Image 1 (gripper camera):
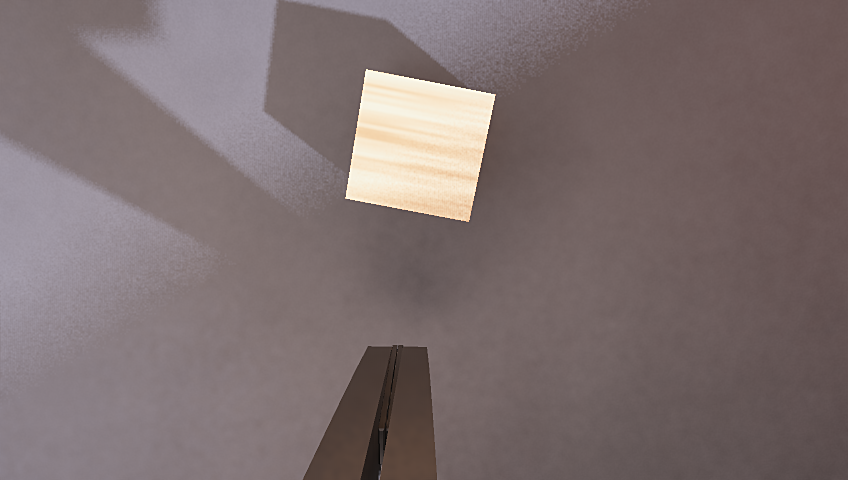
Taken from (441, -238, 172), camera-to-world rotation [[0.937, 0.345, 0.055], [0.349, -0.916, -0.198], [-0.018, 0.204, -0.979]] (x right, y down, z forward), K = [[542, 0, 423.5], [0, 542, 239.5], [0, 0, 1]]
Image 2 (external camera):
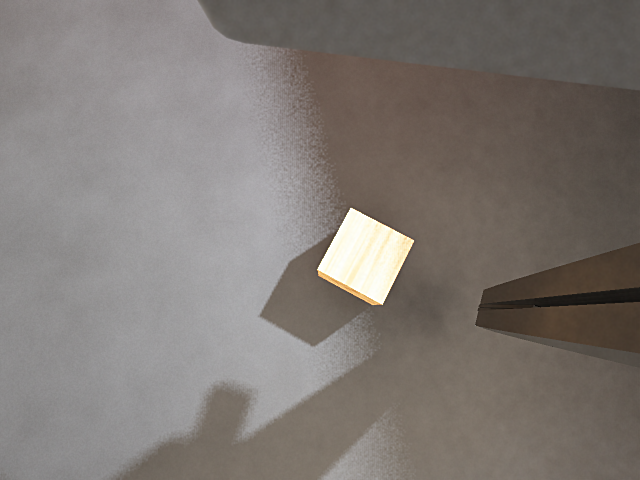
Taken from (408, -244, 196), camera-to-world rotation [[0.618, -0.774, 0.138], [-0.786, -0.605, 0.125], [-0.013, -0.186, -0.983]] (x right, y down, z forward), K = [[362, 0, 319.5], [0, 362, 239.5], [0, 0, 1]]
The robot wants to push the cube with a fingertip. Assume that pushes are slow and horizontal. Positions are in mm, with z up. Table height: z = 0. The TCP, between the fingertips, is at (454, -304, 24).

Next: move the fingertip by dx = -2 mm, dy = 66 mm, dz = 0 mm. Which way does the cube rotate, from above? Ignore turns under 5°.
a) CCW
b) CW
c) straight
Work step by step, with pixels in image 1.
The push goes from (398, 358) to (473, 141).
In image 1, it goes mostly up.
The center of mass is at (420, 145).
The push's line passes right of the center of mass.
Pushing up, right of the center of mass, turns it counterclockwise.
Answer: a

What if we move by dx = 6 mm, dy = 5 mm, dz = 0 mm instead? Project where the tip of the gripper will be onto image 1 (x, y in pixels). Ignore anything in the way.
(423, 349)

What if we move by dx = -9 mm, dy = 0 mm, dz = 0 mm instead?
(368, 348)

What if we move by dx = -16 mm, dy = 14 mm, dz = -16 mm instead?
(369, 281)

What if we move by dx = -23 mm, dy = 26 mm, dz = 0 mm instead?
(351, 250)
